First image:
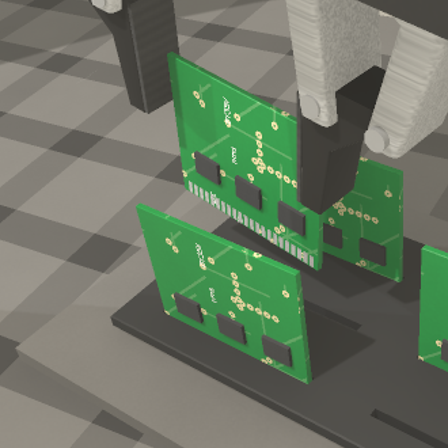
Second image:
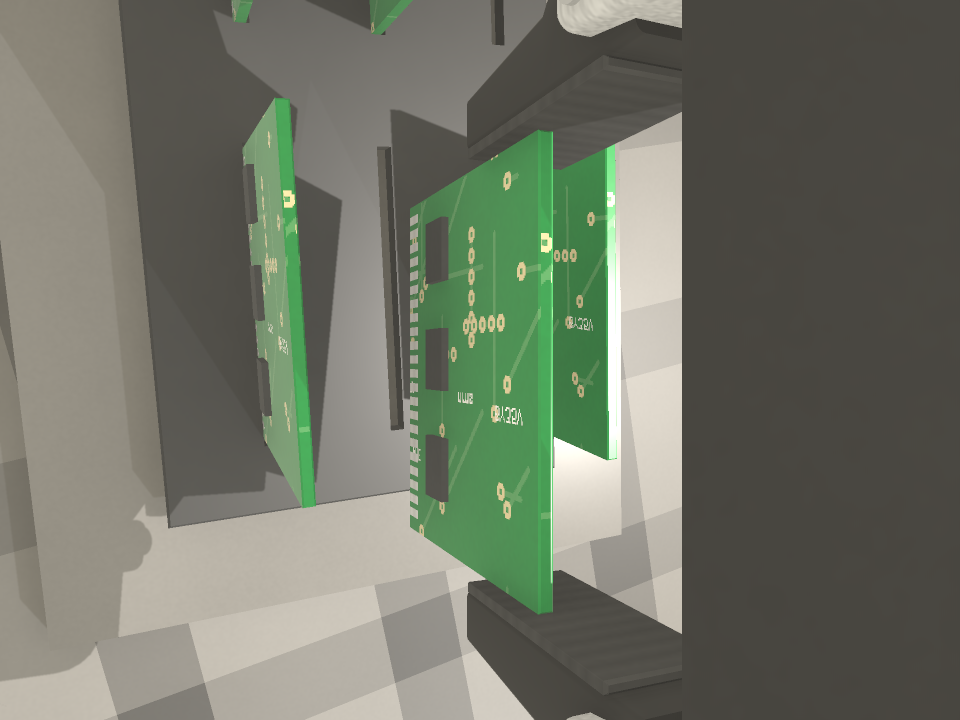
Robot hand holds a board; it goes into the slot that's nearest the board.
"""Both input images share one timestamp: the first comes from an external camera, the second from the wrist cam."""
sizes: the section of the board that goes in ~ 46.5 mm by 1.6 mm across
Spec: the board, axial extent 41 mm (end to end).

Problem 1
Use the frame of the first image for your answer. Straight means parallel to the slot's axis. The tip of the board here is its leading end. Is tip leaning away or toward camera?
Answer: away
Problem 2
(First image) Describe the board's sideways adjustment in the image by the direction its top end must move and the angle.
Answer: Left, 4°
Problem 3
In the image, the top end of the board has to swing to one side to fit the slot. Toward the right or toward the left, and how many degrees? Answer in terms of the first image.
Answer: Toward the left, 4°
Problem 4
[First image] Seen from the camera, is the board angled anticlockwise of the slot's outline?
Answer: No
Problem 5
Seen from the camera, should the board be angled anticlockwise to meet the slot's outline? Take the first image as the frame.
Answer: Yes
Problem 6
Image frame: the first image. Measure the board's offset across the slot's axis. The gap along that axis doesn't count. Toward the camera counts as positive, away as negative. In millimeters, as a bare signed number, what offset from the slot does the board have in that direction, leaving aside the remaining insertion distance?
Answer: -8.5
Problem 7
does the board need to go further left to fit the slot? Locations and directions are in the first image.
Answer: no
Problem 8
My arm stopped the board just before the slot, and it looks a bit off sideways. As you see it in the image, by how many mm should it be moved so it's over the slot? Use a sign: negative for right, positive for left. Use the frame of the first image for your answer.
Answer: -6.3 mm
